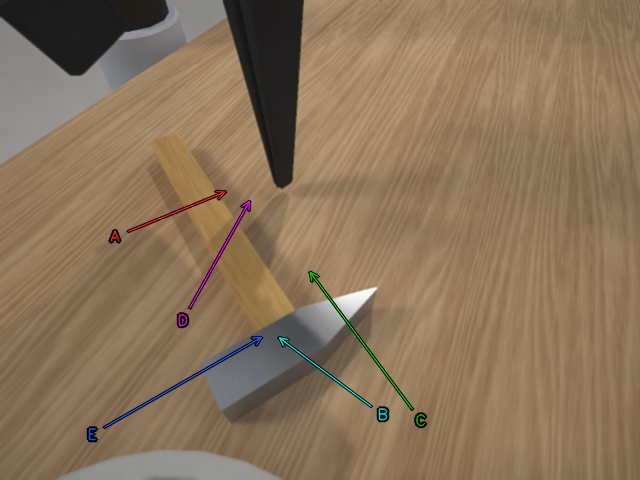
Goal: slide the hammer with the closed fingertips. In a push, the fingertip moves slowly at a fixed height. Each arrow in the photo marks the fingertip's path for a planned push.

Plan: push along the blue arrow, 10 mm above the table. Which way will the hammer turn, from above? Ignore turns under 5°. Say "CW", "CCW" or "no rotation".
no rotation
